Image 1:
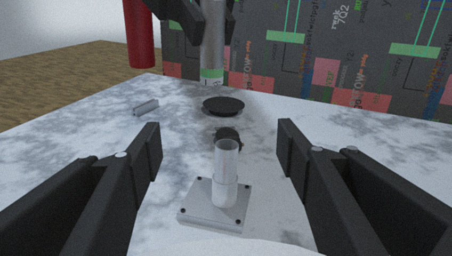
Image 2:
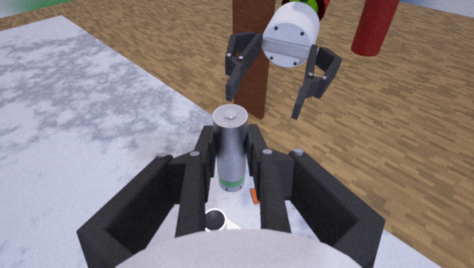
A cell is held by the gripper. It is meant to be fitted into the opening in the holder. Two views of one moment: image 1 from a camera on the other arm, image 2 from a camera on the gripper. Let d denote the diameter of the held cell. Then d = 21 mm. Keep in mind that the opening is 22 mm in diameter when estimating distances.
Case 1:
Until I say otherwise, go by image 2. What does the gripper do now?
Shift the cell 18.5 mm to the left and 2.6 mm further from the camera. Then guide it straight in.
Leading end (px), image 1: [211, 82]
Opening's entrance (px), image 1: [227, 144]
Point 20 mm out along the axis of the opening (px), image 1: [227, 127]
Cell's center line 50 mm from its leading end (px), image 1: [212, 25]
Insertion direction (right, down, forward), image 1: [-0.05, 0.89, 0.46]
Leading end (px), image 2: [231, 180]
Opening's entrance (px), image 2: [214, 219]
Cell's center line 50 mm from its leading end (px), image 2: [230, 138]
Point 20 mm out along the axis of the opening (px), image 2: [212, 210]
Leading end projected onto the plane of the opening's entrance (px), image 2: [233, 220]
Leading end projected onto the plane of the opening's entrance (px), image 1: [210, 147]
